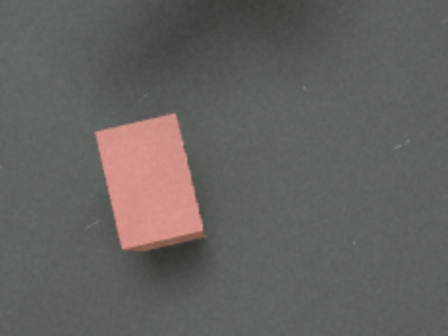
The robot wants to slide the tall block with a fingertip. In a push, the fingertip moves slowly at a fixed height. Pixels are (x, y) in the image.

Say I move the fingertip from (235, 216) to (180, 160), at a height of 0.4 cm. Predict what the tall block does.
It slides, and turns counterclockwise by about 15° (seen from above).
